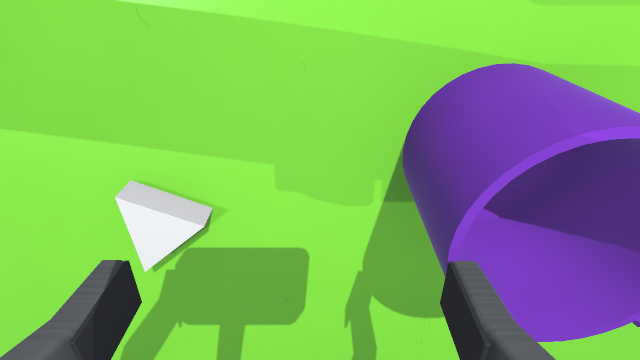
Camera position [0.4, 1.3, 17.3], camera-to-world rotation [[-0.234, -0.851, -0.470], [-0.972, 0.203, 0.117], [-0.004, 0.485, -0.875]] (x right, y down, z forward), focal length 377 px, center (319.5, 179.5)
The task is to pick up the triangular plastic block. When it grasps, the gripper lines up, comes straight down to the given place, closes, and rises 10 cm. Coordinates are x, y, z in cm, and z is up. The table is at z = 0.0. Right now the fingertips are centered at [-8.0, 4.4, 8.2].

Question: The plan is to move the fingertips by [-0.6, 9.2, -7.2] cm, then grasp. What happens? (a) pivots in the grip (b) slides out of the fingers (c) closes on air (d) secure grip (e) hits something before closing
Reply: d

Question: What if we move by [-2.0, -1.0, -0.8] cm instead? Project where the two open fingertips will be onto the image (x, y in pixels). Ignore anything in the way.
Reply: [194, 299] and [468, 300]

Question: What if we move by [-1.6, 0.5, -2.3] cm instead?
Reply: [168, 270] and [418, 271]
